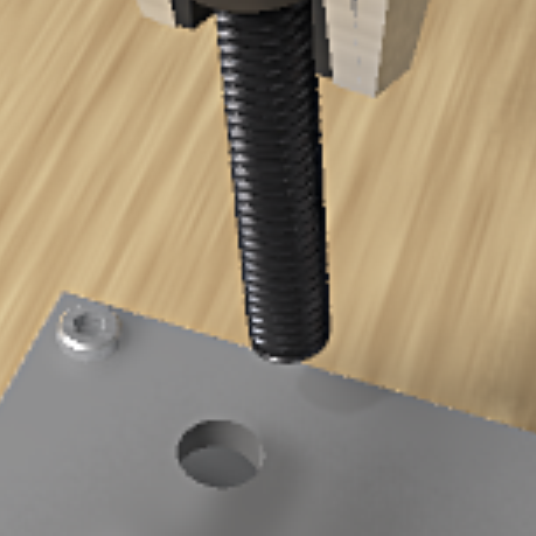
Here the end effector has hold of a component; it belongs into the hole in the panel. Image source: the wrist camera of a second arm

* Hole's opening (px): (220, 453)
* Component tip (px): (290, 337)
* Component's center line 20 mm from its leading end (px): (276, 163)
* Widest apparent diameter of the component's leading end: 80 px
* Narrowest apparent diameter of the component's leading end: 54 px
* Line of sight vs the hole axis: 38 degrees
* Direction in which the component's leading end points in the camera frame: [0.17, 0.61, 0.77]
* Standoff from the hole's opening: 10 mm
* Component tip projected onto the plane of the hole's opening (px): (279, 402)
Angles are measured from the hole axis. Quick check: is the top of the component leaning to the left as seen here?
Yes.
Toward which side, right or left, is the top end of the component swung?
left
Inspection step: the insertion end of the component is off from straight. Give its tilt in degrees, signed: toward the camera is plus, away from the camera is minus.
4°
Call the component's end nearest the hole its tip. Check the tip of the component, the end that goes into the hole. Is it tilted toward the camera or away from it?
Toward the camera
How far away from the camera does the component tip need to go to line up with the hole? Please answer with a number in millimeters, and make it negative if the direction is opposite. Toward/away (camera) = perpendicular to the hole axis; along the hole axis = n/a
-7
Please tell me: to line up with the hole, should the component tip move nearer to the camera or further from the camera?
Nearer
